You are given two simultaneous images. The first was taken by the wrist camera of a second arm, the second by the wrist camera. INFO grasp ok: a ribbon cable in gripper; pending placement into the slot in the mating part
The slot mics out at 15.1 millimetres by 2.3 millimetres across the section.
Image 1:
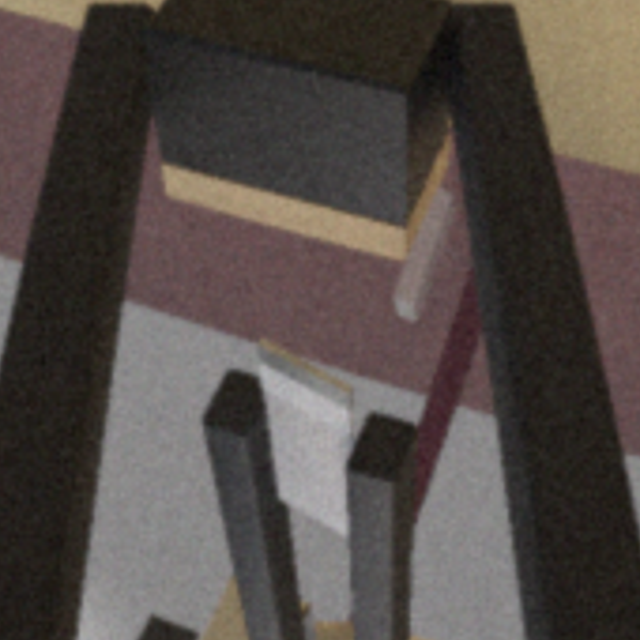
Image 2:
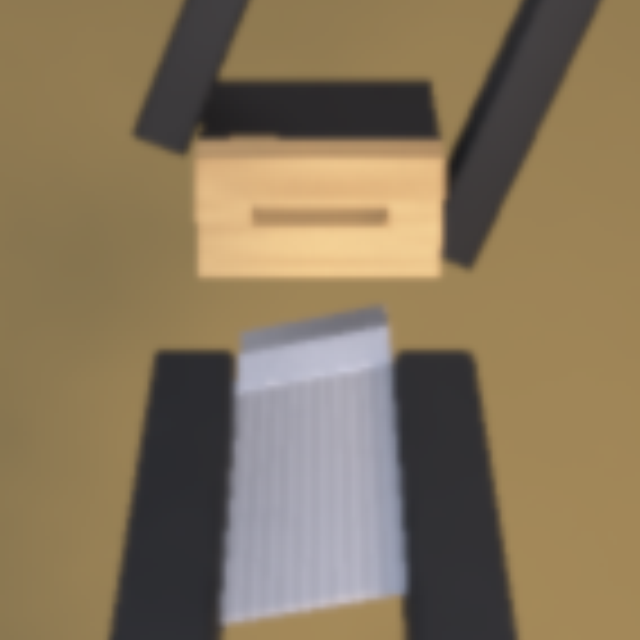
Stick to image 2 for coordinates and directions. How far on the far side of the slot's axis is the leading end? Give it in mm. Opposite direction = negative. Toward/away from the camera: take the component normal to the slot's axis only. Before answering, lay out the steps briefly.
Image 2: leading end at (314, 323), slot at (319, 218)
Image 1: leading end at (304, 365), slot at (308, 180)
Let g be the gap along the axis, d the offset away from image 2's camera, and s the offset to the right in image 2
s ≈ -0.5 mm
In image 2 it looks 9.8 mm out along the axis: 0.45 g + 0.89 d = 9.8
In image 1 it looks 23.1 mm out along the axis: 0.69 g - 0.66 d + 0.31 s = 23.1
Solving: g = 29.8 mm, d = -4.1 mm
=> -4.1
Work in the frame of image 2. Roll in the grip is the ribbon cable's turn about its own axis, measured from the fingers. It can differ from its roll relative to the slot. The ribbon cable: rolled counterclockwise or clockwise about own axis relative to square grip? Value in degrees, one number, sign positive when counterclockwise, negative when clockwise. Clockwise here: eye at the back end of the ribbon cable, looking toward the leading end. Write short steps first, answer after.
Across its leading end, its midline runs from (243, 337) to (387, 309)
Square in the fingers, that would run from (240, 323) to (388, 323)
So it's rolled about 13° counterclockwise
=> +13
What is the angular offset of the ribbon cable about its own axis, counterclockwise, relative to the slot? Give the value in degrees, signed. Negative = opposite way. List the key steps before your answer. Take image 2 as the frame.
Across its leading end, its midline runs from (243, 337) to (387, 309)
Matched to the slot, that would run from (240, 323) to (388, 323)
So it's rolled about 13° counterclockwise
=> +13
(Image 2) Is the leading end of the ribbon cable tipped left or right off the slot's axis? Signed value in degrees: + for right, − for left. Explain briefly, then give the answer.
Leading end at (314, 323)
30 mm back along its center line: (313, 519)
If it were straight, that would be at (313, 519)
The difference has a component of 0.0 px left
At about 12.76 px/mm, that's 0.0 / 12.76 = 0.0 mm
Its back end leans asin(0.0 / 30) = 0° that way
=> 0
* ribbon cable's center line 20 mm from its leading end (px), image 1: (311, 448)
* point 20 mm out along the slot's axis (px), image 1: (316, 293)
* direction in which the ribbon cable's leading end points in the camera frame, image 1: [-0.05, -0.76, -0.65]
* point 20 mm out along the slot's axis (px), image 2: (319, 307)
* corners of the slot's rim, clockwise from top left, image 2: (252, 208), (386, 209), (386, 227), (252, 227)
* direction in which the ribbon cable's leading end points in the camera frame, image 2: [-0.01, -0.56, 0.83]
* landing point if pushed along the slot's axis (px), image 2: (315, 185)
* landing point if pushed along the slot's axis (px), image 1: (290, 205)
